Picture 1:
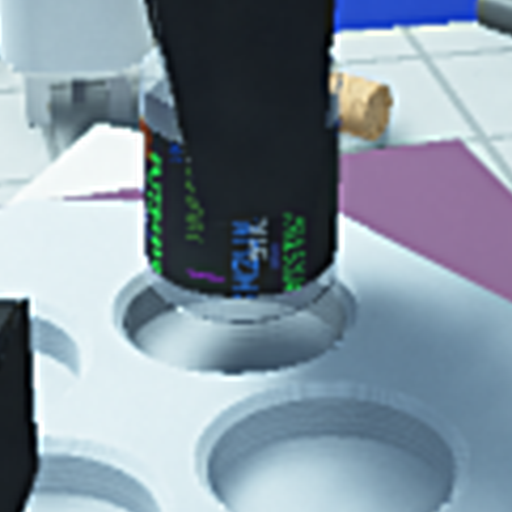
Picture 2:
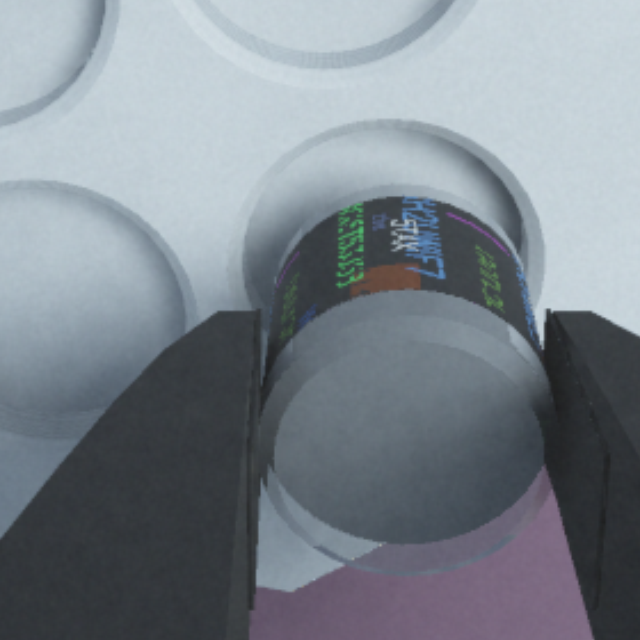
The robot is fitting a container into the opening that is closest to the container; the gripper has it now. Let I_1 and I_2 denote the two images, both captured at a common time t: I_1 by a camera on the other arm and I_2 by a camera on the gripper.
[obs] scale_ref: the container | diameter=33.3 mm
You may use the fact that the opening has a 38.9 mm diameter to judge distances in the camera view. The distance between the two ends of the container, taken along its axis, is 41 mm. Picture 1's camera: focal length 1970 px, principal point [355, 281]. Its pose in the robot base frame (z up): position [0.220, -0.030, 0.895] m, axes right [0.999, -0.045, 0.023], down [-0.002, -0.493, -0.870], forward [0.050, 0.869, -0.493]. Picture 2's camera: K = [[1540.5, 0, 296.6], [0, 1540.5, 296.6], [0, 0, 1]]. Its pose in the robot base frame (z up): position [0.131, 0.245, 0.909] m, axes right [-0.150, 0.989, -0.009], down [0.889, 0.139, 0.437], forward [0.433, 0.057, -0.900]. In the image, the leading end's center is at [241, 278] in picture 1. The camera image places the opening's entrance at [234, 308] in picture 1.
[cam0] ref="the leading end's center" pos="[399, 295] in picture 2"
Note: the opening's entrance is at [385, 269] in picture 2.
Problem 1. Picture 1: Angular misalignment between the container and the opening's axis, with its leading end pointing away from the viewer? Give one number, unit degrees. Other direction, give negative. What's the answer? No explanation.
1.5
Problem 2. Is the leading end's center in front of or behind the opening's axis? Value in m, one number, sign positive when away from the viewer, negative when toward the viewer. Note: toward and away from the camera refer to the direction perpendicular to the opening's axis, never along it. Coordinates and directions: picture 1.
0.0018
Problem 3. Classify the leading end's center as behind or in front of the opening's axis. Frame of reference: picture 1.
behind
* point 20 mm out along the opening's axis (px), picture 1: [234, 206]
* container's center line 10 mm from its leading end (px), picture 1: [241, 228]
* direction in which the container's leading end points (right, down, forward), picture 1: [-0.03, 0.86, 0.52]
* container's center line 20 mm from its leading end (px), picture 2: [403, 367]
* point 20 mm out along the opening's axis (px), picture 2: [392, 338]
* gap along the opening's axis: 0.0050 m
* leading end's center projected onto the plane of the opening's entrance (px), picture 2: [397, 279]
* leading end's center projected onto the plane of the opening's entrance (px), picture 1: [241, 303]
